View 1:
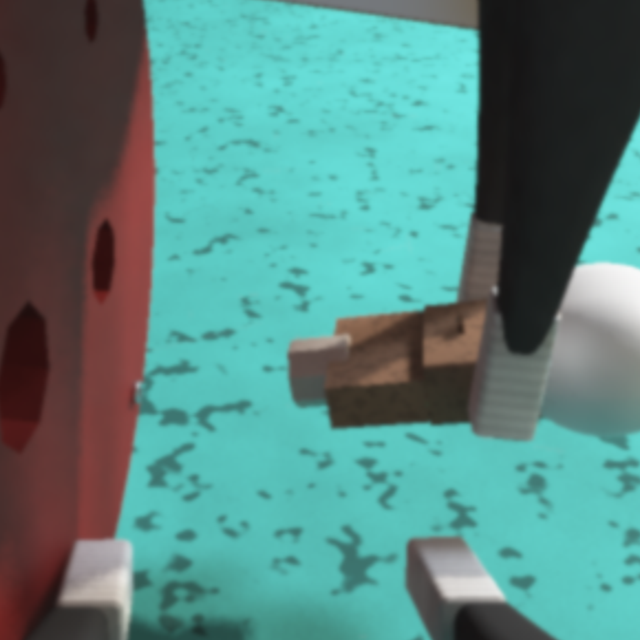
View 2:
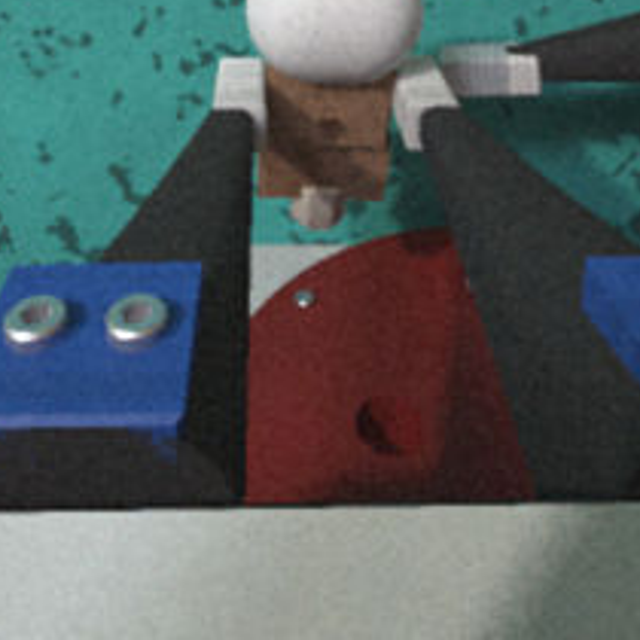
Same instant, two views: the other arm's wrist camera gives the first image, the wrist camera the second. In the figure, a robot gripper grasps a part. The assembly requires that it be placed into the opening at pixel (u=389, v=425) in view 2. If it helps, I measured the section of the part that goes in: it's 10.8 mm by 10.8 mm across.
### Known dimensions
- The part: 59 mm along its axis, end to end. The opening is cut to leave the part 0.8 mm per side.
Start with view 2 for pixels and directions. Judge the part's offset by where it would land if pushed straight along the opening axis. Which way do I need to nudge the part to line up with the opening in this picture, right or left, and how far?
Right, 16.3 mm
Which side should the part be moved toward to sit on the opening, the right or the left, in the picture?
right
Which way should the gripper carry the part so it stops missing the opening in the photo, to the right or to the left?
It should carry it to the right.
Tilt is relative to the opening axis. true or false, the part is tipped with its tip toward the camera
false
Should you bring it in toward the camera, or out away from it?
In toward the camera
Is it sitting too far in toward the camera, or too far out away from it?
Too far out away from it
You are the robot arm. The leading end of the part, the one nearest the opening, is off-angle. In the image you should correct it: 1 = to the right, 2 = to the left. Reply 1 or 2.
1
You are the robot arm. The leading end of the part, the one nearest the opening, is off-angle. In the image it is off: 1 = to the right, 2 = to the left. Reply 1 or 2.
2
